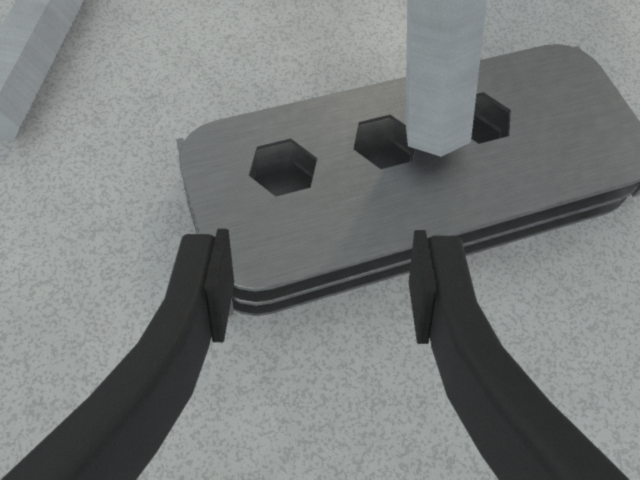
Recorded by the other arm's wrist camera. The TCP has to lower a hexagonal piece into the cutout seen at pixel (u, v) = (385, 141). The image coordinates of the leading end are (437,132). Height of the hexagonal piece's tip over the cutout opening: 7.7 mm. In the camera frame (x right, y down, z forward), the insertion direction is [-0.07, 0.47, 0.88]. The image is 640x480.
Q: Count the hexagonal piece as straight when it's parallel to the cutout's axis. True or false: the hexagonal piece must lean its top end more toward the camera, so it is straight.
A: True
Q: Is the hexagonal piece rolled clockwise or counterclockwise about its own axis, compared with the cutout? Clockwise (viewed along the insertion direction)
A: Counterclockwise
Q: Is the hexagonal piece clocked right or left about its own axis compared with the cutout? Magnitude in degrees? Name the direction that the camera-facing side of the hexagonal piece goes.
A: 10° right
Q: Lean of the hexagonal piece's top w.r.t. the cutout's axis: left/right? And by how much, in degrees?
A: 12° left
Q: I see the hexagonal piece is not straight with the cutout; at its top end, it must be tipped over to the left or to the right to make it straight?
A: It must be tipped to the right.
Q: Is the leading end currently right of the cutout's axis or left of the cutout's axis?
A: Right
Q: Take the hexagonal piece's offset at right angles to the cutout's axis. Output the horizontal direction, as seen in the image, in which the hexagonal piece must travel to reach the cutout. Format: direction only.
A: left
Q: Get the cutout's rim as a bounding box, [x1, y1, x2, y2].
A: [353, 115, 417, 168]
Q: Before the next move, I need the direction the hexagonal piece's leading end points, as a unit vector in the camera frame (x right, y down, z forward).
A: [0.09, 0.64, 0.77]
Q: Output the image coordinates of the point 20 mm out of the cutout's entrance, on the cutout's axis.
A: (393,111)
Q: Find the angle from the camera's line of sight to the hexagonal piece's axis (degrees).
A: 49
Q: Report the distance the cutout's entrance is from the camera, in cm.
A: 28.8 cm
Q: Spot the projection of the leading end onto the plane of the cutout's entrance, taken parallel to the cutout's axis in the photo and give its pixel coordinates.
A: (433,143)
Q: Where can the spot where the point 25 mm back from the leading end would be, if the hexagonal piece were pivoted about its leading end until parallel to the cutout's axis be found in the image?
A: (451,92)
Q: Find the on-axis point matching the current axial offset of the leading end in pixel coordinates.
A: (388,130)
